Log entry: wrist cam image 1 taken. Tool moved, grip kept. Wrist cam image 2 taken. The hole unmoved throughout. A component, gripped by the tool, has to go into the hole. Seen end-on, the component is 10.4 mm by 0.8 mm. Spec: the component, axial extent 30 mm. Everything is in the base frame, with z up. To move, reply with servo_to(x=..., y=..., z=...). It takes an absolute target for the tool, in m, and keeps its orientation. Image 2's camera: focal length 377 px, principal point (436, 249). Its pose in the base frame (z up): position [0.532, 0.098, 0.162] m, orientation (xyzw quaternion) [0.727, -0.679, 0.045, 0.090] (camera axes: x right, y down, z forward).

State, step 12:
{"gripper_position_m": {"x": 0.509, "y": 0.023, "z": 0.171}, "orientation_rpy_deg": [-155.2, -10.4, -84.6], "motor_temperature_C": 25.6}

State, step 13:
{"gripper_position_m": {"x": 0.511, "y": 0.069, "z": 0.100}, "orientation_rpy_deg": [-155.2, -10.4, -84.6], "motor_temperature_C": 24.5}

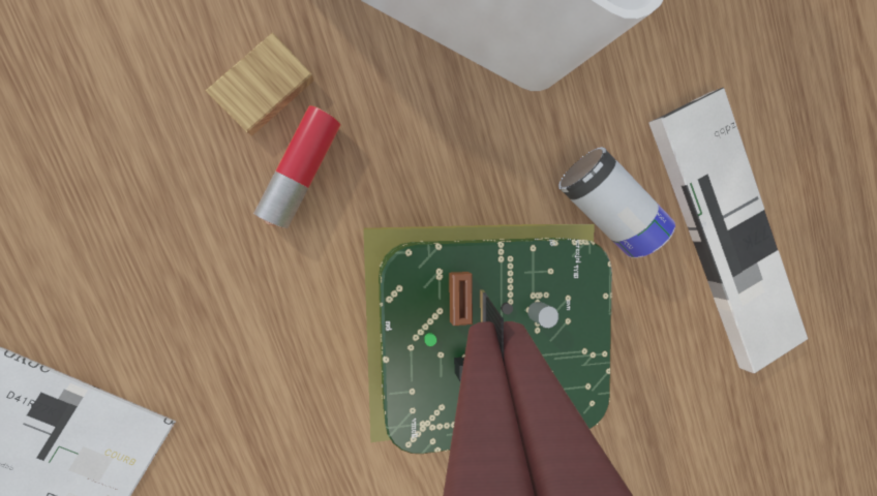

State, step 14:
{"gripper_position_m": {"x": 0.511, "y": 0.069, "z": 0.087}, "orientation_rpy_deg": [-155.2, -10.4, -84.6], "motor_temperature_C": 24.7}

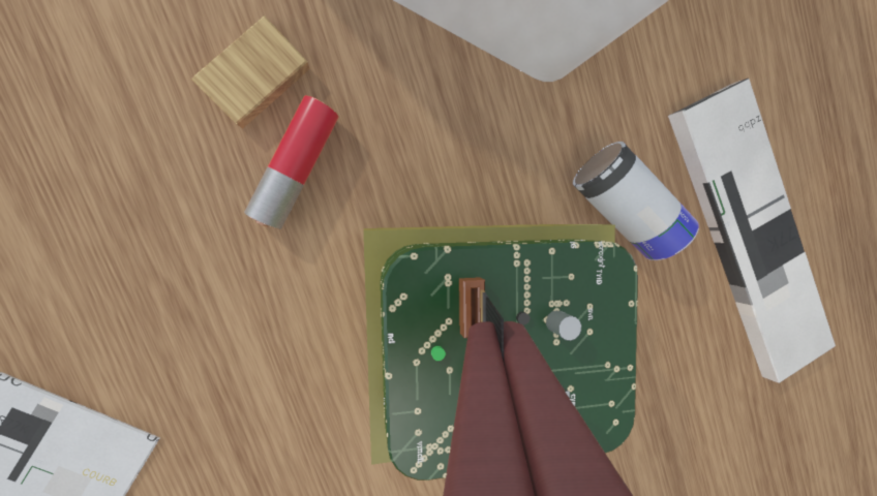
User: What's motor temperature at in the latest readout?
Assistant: 24.7 C
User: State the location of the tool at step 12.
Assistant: {"x": 0.509, "y": 0.023, "z": 0.171}
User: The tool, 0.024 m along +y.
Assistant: servo_to(x=0.511, y=0.093, z=0.087)
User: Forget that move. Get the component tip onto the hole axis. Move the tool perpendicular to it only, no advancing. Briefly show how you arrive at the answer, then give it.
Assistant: Now at {"x": 0.511, "y": 0.069, "z": 0.087}
Move by {"x": 0.000, "y": 0.002, "z": 0.000}
x: 0.511 + 0.000 = 0.511
y: 0.069 + 0.002 = 0.071
z: 0.087 + 0.000 = 0.087
So: servo_to(x=0.511, y=0.071, z=0.087)
